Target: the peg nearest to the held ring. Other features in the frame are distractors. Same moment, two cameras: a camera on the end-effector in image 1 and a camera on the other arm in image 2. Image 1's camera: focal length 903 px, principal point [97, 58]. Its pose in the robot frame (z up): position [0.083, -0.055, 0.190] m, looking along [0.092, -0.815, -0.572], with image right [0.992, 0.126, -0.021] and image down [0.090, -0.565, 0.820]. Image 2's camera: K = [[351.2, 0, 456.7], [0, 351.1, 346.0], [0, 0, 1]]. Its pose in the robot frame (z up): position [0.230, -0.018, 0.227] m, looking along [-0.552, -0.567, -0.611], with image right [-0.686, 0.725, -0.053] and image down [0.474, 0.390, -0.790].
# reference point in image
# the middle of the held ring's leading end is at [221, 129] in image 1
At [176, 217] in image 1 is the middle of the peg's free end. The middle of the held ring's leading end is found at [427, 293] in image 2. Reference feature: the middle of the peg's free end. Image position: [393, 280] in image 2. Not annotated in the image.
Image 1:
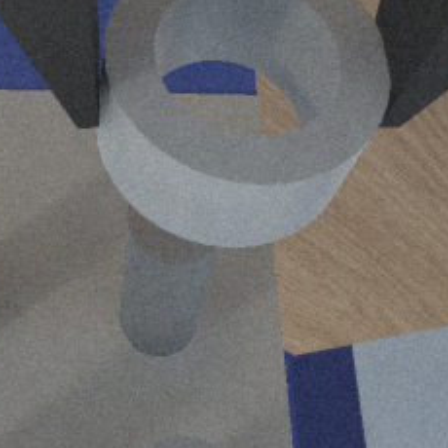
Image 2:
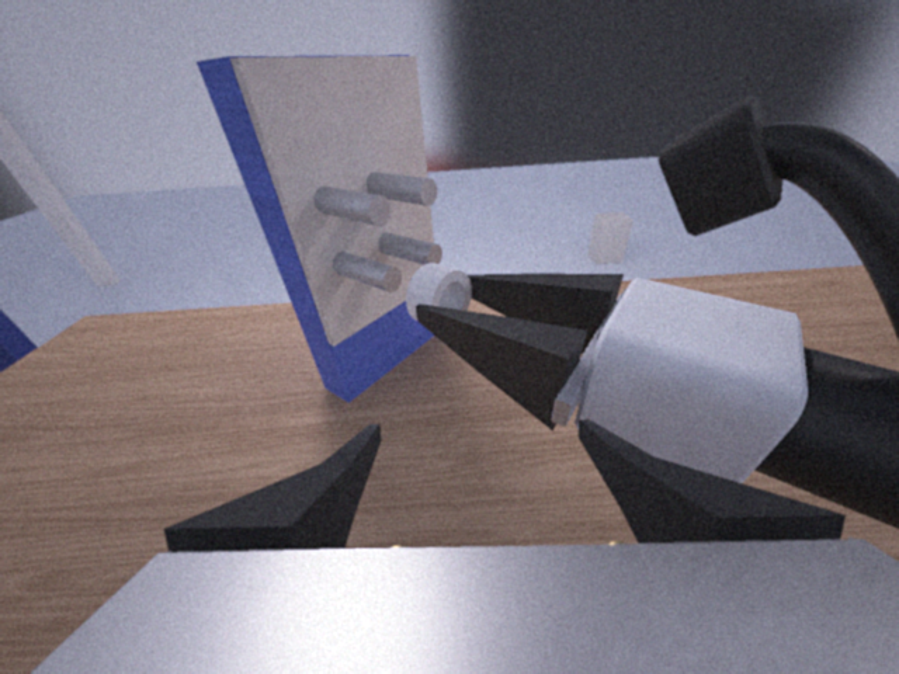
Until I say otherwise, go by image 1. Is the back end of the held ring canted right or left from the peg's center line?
right

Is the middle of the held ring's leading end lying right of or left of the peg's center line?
right

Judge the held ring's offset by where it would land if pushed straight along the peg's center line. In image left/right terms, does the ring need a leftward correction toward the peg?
Yes

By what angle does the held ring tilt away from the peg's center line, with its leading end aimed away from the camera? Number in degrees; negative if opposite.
1

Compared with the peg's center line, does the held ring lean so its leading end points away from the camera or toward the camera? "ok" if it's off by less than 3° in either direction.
ok

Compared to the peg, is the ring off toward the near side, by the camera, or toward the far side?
Toward the near side, 0.8 mm.

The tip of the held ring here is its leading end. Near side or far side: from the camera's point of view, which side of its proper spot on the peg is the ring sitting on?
Near side

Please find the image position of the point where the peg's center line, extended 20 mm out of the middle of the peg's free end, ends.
[186, 161]

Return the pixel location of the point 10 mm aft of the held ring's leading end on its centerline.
[233, 92]

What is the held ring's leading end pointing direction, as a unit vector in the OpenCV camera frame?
[-0.05, 0.54, 0.84]

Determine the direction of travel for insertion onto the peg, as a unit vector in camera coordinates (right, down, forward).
[0.00, 0.57, 0.82]

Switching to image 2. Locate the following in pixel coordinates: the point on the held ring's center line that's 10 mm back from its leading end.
[440, 297]

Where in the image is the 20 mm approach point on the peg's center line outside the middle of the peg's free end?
[416, 287]

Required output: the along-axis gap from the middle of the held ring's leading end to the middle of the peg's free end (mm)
32.6 mm

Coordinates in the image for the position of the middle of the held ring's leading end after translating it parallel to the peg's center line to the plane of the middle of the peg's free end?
[388, 280]

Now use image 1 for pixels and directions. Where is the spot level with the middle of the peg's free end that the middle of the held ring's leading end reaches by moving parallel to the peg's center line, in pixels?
[198, 227]

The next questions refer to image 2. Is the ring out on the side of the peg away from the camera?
No

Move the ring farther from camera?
Yes
